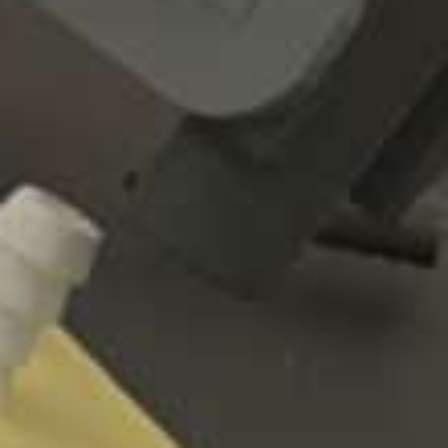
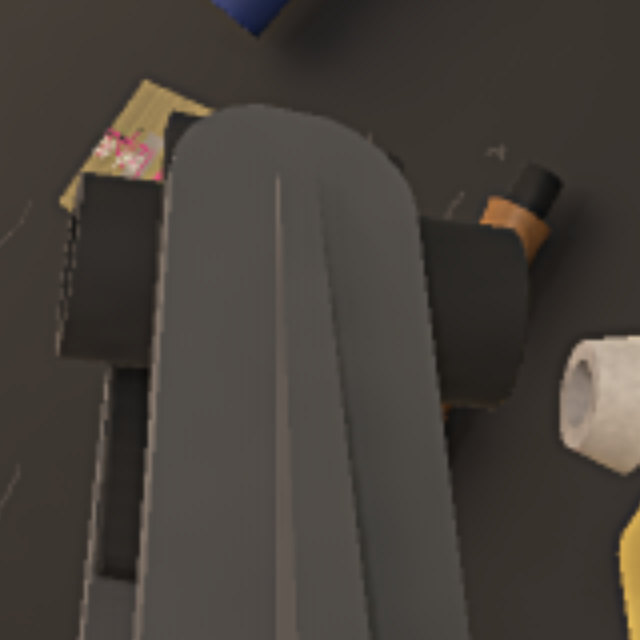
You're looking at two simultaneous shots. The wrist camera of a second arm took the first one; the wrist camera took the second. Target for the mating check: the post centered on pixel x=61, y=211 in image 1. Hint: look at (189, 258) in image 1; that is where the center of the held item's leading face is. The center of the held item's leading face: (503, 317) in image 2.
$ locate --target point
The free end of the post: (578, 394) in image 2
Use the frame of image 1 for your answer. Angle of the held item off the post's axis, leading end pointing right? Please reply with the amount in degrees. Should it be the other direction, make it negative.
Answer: -1

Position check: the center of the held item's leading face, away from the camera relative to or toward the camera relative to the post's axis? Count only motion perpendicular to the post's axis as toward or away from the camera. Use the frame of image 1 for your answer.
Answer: toward

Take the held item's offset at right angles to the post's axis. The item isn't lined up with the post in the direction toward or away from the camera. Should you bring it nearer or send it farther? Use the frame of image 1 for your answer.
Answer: Farther

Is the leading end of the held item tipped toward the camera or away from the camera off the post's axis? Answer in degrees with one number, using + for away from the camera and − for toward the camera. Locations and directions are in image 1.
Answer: -4

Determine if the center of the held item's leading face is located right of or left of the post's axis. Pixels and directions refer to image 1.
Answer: right
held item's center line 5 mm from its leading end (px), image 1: (223, 210)
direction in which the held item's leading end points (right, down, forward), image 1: [-0.54, 0.81, 0.24]
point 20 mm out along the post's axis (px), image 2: (328, 347)
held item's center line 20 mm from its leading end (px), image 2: (266, 288)
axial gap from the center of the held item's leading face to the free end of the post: 3.3 mm
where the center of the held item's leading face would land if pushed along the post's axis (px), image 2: (541, 325)
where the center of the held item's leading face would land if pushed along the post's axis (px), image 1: (167, 289)

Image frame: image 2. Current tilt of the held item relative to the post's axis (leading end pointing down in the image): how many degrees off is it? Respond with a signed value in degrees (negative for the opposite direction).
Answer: -4

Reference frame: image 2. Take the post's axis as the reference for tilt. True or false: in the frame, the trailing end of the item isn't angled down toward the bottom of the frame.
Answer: False
